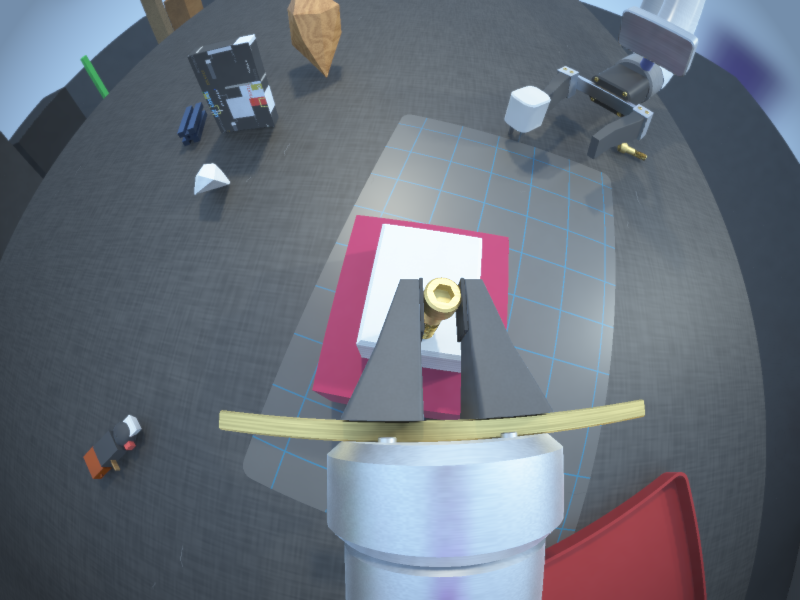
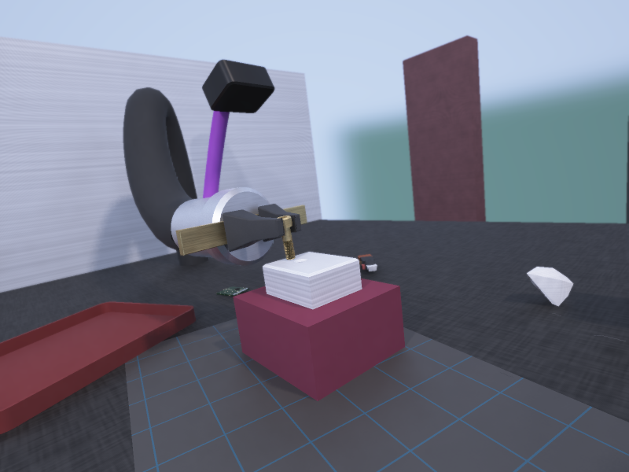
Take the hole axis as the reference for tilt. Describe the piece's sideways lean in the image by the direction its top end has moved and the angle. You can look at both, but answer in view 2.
Left, 3°

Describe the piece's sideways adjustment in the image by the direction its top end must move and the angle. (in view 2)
Right, 3°

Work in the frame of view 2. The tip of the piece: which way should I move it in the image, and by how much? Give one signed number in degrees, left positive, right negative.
3°

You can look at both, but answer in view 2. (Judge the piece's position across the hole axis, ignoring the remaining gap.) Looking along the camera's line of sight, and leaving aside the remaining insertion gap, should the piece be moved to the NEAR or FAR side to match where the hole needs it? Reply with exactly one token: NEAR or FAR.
NEAR

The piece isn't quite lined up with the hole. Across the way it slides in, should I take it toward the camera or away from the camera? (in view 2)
toward

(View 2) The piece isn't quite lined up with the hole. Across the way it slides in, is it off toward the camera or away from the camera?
away

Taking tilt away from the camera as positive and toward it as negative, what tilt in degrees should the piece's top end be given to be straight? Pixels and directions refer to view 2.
+5°

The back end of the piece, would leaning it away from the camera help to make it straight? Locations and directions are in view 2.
Yes

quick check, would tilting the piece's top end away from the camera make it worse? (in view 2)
no

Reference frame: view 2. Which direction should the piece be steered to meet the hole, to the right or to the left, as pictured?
It should be steered to the right.
